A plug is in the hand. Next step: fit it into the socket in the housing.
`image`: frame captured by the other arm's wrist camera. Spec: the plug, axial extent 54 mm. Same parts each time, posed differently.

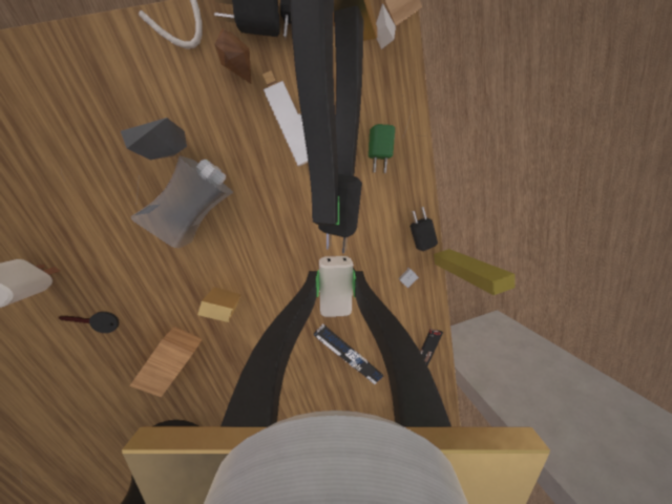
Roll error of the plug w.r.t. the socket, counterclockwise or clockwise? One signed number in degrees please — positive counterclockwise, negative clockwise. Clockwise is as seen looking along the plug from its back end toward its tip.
-26

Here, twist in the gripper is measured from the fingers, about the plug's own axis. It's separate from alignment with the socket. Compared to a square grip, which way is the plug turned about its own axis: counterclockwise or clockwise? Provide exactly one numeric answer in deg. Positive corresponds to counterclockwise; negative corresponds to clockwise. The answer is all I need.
1

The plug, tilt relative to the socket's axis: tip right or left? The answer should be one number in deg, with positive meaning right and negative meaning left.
-2

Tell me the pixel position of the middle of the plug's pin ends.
x=336, y=249

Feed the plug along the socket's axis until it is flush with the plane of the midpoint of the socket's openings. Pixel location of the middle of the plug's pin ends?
x=336, y=261

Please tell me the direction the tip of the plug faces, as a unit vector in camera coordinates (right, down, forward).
[-0.04, 0.81, 0.58]

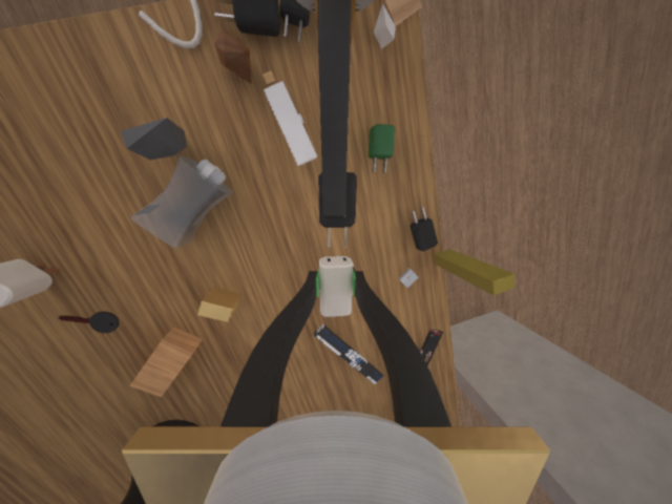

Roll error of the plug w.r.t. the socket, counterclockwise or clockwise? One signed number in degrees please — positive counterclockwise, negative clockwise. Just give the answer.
0

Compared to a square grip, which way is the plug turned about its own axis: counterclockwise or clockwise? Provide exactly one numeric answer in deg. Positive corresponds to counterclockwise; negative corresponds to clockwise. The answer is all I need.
7

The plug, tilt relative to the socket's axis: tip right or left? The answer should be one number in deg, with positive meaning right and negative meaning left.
0

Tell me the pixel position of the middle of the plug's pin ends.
x=336, y=246

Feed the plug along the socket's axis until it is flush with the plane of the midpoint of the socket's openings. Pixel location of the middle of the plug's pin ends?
x=336, y=259

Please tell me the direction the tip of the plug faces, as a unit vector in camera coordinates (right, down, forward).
[0.00, 0.94, 0.35]

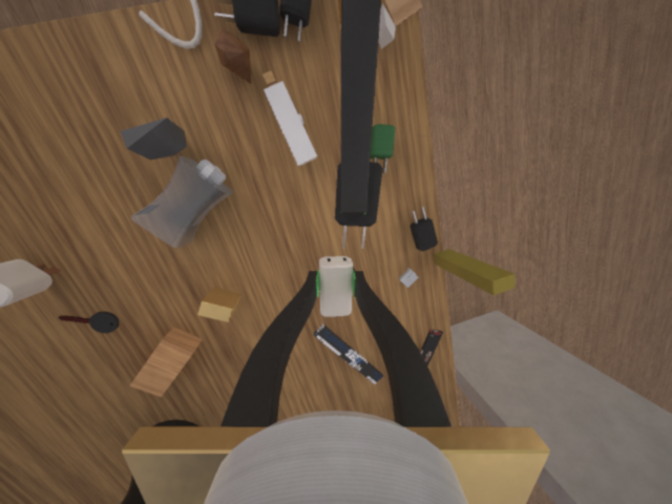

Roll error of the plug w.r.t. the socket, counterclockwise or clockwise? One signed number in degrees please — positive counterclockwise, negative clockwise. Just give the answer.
-3

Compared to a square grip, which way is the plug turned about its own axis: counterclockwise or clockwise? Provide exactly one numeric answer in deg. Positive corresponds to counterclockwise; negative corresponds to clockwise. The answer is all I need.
7

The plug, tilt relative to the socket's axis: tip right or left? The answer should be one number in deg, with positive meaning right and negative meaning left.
-3

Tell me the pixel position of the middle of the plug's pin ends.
x=352, y=247

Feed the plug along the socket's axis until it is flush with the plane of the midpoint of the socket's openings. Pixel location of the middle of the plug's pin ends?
x=351, y=270

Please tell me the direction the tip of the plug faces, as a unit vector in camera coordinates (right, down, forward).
[-0.06, 0.94, 0.34]

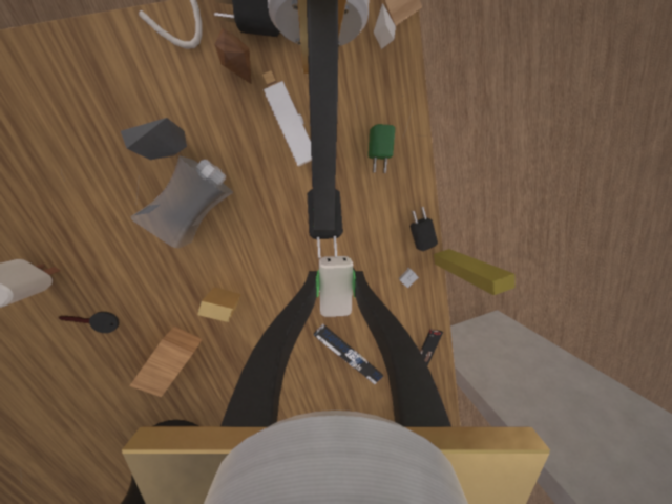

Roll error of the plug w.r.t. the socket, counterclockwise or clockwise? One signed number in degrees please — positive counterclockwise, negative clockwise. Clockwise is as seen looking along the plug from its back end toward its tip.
0

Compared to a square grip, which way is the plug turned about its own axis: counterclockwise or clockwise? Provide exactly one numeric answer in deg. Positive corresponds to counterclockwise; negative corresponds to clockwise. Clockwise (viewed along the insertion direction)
0

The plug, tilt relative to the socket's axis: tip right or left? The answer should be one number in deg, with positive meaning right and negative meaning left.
4

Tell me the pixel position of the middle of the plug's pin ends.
x=327, y=258

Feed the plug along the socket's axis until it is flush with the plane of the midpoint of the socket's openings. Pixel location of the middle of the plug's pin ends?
x=327, y=262

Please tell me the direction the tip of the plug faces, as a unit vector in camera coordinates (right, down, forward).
[0.07, 0.99, -0.16]

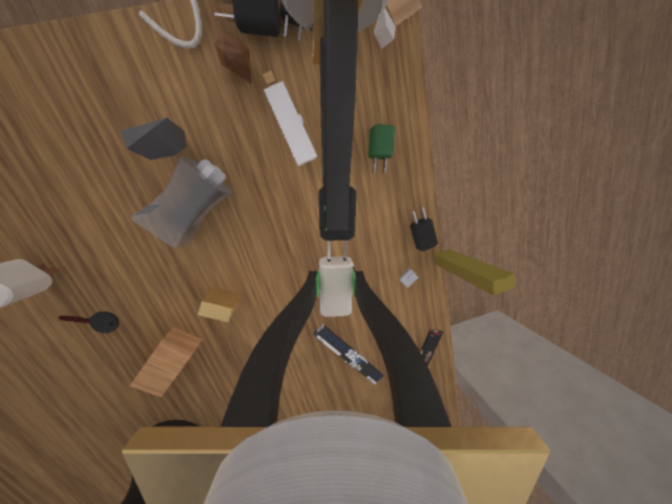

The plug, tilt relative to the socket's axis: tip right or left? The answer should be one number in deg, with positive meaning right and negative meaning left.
0

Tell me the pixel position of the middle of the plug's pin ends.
x=336, y=257

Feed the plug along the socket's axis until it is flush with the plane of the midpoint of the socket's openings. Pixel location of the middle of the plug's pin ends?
x=336, y=259

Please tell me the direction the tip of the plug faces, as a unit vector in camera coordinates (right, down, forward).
[0.00, 0.94, 0.35]

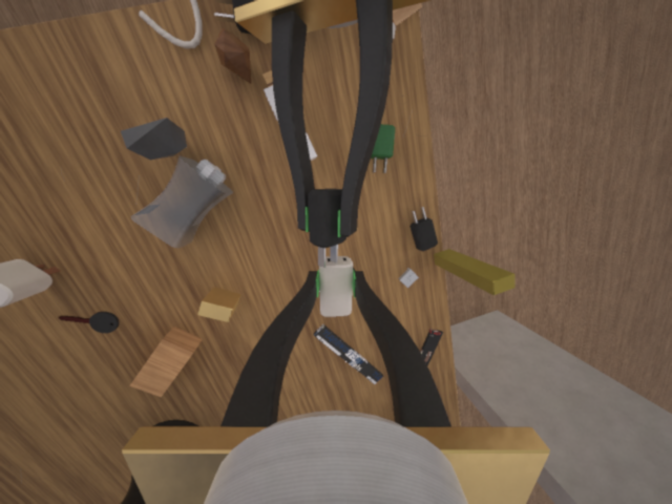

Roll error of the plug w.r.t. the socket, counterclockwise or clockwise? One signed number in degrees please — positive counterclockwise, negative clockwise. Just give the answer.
40

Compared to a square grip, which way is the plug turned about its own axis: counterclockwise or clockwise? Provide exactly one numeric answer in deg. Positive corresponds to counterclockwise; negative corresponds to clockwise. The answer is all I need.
-19

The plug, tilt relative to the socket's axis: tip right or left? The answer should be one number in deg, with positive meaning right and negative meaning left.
-1

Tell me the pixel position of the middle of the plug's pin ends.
x=328, y=264

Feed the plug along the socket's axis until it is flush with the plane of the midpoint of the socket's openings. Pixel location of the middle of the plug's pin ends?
x=328, y=264

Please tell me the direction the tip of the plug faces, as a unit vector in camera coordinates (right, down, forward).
[-0.02, 0.94, 0.34]

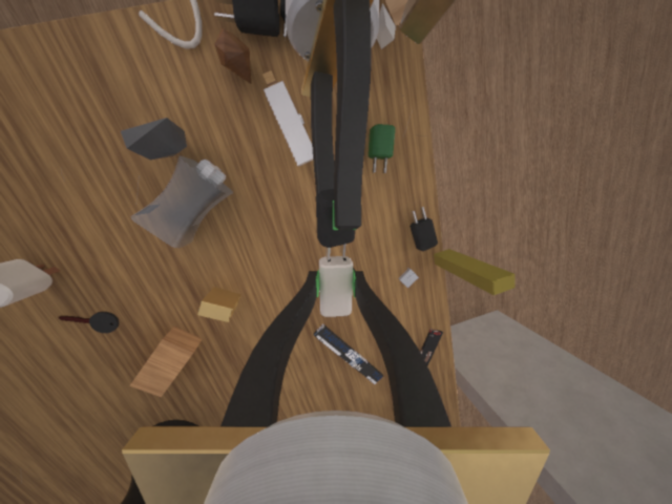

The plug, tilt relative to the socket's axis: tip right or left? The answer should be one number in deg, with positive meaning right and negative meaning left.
-2

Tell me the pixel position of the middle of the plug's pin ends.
x=335, y=256

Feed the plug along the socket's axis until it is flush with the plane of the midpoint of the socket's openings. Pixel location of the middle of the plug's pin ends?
x=335, y=259

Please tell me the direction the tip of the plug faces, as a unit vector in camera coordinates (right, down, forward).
[-0.03, 0.73, 0.68]

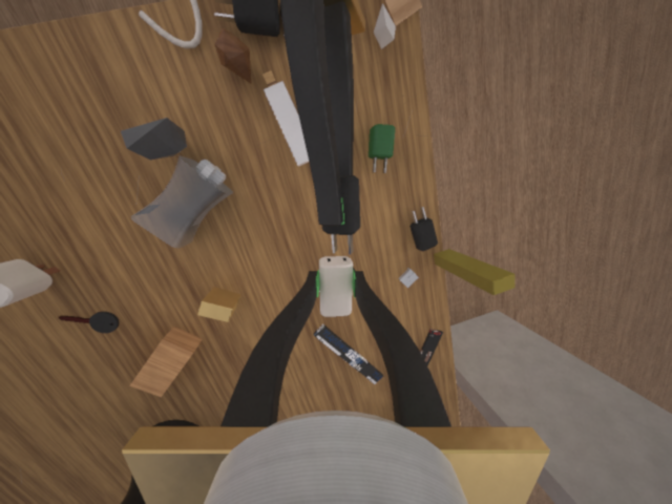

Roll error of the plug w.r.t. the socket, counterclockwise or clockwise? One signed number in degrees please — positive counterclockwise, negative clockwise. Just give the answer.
-28

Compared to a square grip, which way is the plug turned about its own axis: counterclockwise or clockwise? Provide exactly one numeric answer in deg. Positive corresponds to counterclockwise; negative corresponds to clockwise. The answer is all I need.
-3

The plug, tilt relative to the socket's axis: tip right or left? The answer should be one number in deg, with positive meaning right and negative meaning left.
5

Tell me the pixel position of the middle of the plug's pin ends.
x=343, y=252

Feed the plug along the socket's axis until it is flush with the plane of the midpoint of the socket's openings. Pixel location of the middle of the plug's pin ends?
x=342, y=263

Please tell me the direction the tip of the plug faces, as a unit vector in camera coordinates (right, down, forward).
[0.08, 0.92, 0.40]
